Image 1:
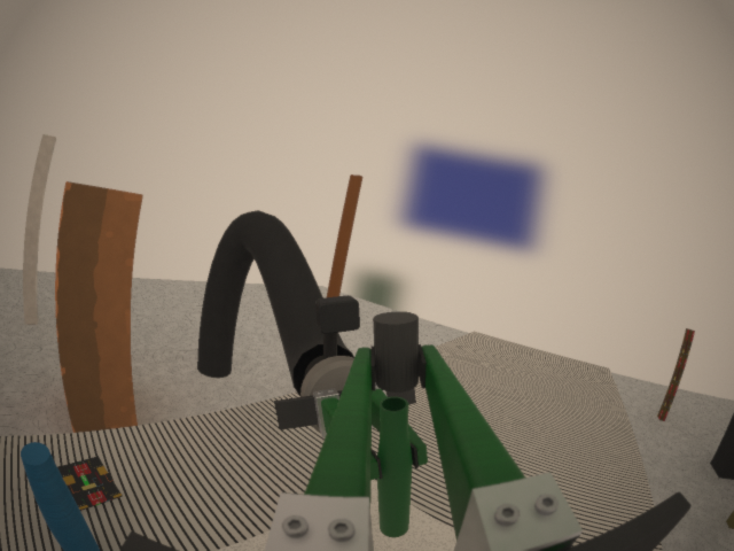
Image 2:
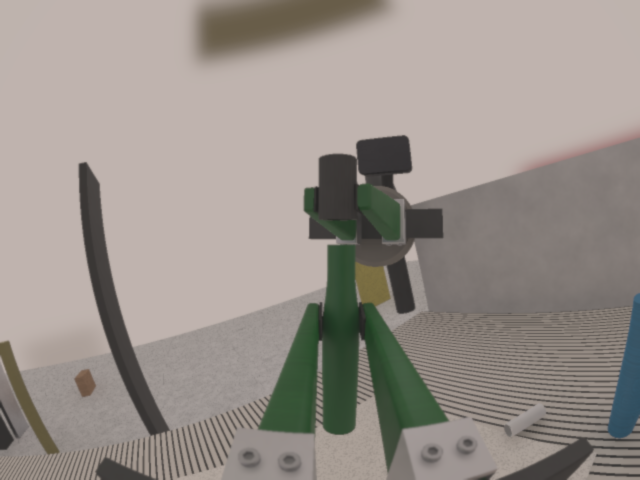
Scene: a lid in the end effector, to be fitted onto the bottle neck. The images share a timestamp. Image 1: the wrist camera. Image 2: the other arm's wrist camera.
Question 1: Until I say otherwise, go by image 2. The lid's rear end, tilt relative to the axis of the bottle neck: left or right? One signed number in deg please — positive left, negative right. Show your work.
Leading end at (338, 219)
30 mm back along its center line: (337, 159)
If it were straight, that would be at (337, 159)
The difference has a component of 0.2 px left
At about 2.02 px/mm, that's 0.2 / 2.02 = 0.1 mm
Its rear end leans asin(0.1 / 30) = 0° that way
So: 0
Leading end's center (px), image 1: (397, 382)
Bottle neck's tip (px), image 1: (394, 404)
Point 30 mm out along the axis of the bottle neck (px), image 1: (393, 345)
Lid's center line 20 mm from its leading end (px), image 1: (396, 340)
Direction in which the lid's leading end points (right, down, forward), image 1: [0.04, 0.99, 0.11]
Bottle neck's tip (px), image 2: (341, 244)
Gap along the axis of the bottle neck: 11.9 mm
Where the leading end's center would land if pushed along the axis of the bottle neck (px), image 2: (338, 244)
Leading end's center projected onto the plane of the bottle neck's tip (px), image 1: (397, 404)
